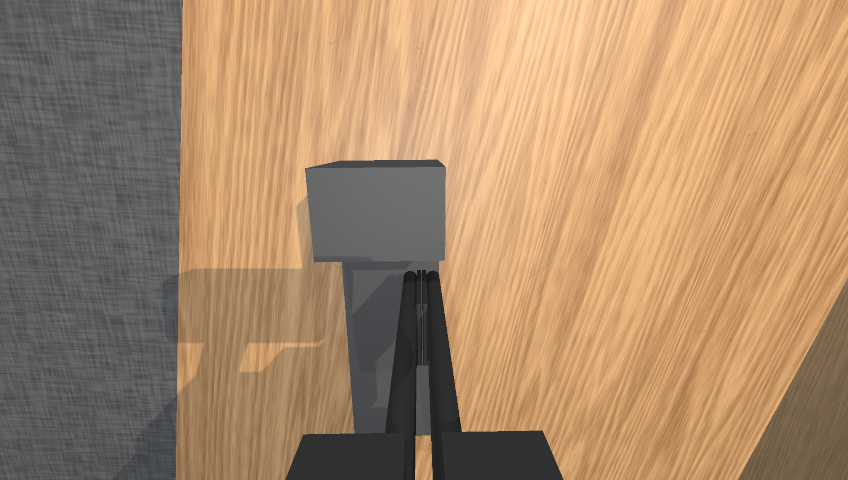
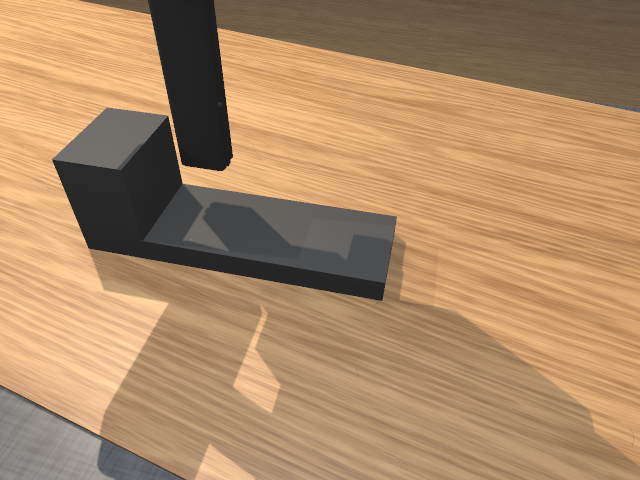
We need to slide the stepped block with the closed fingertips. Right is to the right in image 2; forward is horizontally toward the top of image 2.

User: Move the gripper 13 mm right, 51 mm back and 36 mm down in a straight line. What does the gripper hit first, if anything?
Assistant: The stepped block
